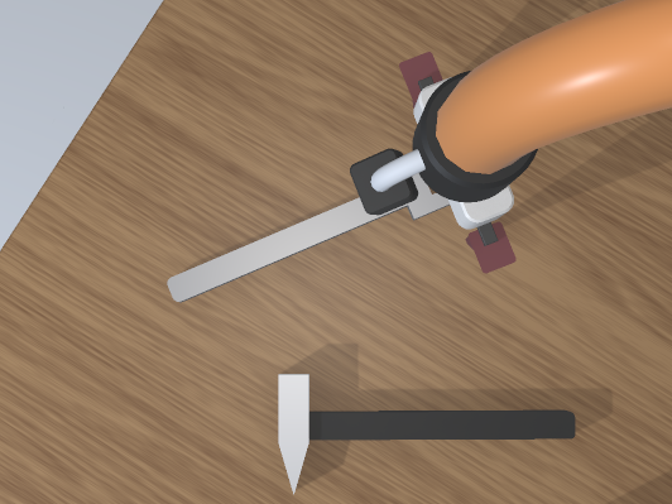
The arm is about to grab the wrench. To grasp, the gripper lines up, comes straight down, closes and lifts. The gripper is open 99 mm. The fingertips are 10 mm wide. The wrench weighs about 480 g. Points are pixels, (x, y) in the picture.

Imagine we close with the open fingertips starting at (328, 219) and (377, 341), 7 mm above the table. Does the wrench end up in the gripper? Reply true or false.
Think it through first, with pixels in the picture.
Way in: a finger hits the wrench at (333, 217).
Answer: false
